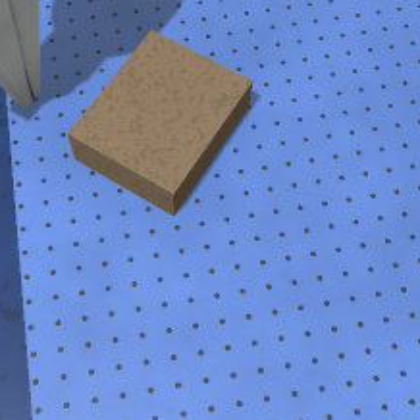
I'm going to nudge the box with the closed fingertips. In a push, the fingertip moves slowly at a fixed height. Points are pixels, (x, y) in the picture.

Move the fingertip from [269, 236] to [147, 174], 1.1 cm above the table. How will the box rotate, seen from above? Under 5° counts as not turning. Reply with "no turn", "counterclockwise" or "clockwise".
clockwise

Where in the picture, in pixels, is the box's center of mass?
[162, 120]

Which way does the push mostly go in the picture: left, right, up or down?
left
